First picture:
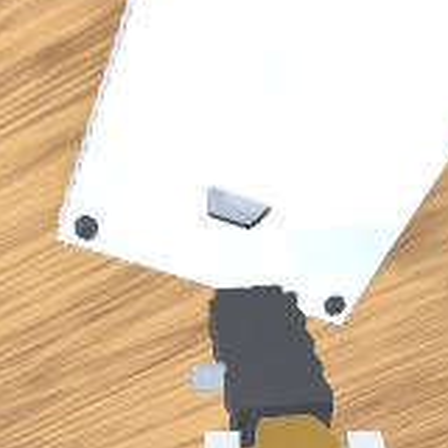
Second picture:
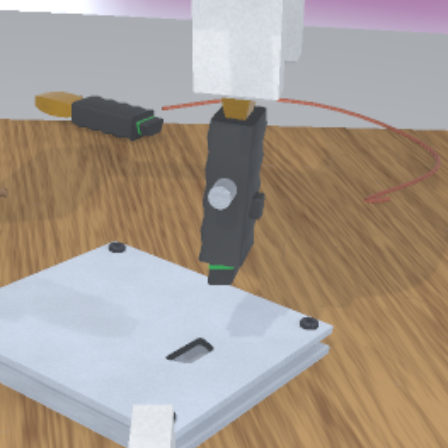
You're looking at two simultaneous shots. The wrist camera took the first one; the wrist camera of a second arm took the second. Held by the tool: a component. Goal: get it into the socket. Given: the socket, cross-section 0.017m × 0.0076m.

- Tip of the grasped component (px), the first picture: (247, 297)
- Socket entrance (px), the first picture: (235, 209)
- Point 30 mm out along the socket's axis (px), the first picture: (257, 279)
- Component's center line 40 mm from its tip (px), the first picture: (282, 417)
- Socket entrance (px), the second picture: (192, 351)
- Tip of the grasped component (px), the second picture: (224, 275)
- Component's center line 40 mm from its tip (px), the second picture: (238, 123)
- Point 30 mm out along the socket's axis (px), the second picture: (199, 253)
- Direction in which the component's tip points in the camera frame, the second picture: [-0.09, 0.80, 0.59]
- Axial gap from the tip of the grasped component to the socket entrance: 26 mm
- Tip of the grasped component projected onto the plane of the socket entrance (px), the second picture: (217, 358)
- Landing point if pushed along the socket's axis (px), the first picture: (229, 238)

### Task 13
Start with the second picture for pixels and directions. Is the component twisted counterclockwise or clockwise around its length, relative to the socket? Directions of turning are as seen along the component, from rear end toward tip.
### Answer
Counterclockwise

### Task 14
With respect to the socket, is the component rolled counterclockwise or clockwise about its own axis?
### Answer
Counterclockwise

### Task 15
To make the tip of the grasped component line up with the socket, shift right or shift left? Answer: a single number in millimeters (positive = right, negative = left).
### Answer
-7

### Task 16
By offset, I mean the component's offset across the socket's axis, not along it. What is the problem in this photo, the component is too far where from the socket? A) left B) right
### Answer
B

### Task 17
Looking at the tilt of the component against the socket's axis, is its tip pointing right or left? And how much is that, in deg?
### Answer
0.0 degrees

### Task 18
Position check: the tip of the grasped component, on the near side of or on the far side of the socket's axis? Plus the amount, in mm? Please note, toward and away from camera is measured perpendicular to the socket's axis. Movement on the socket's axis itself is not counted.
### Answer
Near side, 2 mm

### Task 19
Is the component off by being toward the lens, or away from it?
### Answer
Toward the lens, 2 mm.

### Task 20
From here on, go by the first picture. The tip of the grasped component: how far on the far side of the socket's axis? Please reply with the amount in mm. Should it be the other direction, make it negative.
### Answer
7

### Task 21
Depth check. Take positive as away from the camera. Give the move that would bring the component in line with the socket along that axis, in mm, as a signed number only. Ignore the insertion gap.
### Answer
-7
